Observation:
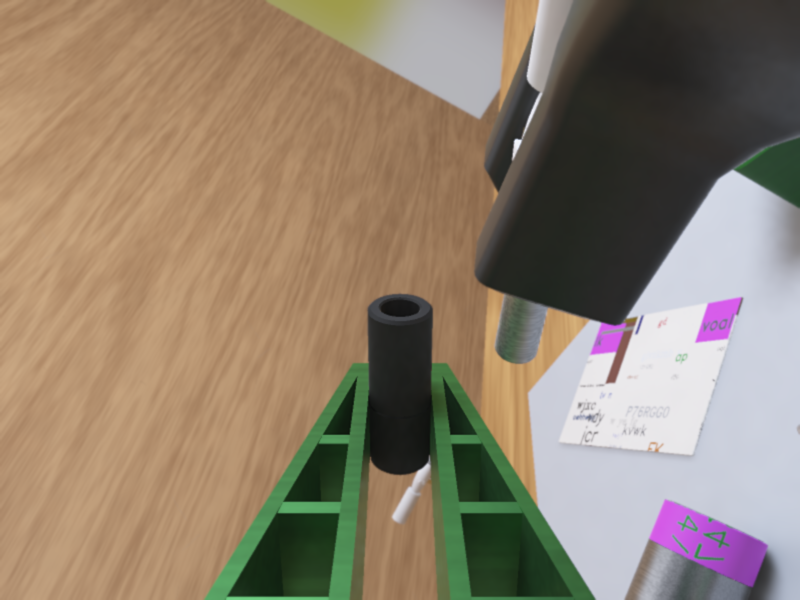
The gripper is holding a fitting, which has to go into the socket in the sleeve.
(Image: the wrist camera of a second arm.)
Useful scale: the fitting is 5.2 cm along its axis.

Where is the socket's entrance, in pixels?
(400, 306)
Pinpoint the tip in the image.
(515, 349)
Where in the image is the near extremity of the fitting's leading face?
(515, 364)
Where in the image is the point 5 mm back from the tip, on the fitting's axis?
(522, 316)
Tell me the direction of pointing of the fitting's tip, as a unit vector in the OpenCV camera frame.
[-0.06, 0.75, 0.66]
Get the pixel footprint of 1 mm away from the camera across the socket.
3.6
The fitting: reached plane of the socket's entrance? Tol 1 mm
yes
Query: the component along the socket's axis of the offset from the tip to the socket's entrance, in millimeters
0.7 mm
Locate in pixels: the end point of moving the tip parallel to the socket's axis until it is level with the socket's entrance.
(515, 354)
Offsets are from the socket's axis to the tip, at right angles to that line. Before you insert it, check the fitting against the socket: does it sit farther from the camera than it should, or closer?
Closer
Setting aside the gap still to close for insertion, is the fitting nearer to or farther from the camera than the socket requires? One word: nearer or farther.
nearer
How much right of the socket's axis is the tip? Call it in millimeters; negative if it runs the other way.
14.0
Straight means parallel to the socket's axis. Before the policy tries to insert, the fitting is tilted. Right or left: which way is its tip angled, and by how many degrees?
Left, 4 degrees
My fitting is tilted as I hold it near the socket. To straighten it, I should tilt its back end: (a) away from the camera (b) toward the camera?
a
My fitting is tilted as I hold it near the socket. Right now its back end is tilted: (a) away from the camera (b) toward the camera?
b
